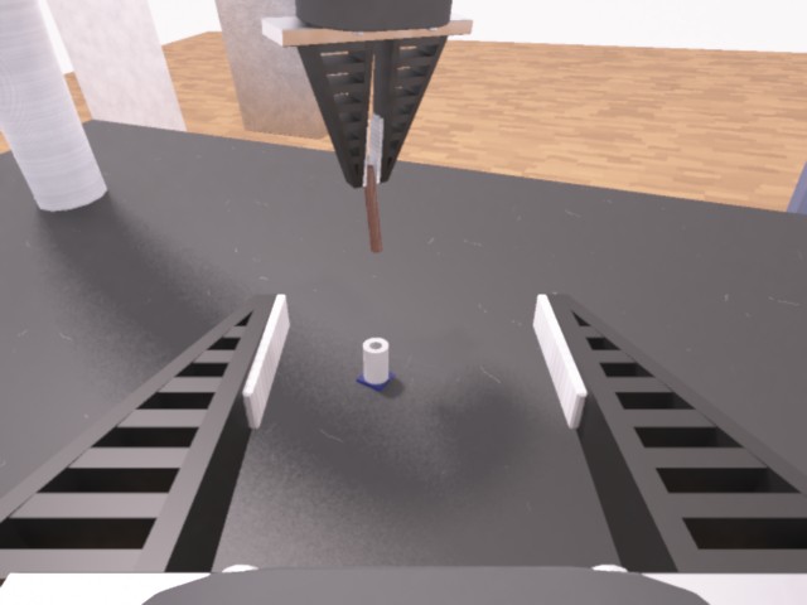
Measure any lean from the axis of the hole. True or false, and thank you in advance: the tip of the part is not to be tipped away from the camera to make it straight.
False

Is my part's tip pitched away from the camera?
No.

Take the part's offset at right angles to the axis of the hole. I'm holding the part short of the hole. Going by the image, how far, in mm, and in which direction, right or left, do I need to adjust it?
1.6 mm, left

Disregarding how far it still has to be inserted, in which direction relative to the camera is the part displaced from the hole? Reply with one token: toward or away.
away

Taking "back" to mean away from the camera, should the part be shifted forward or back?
forward

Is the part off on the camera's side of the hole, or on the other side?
the other side

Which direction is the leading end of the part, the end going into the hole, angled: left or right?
right

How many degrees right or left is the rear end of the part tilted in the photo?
5° left.
